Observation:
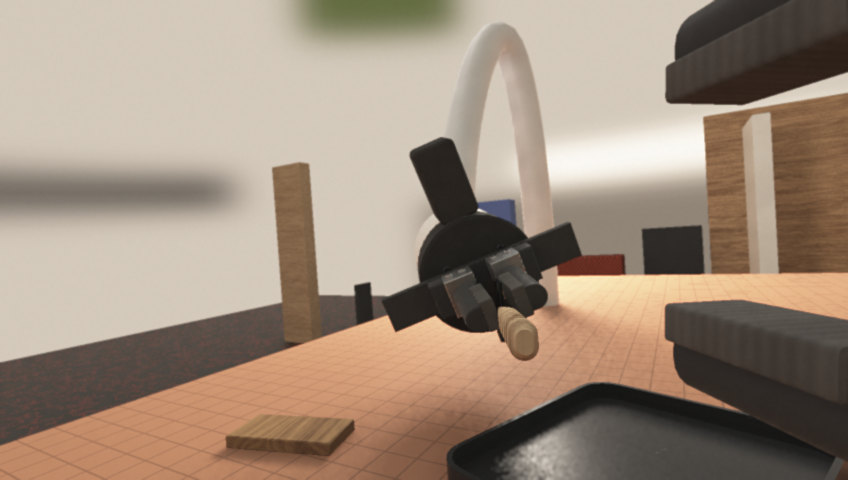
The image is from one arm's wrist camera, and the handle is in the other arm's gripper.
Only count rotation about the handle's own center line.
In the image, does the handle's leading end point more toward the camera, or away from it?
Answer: toward
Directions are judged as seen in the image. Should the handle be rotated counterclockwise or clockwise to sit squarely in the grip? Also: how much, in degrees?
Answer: counterclockwise, 19 degrees
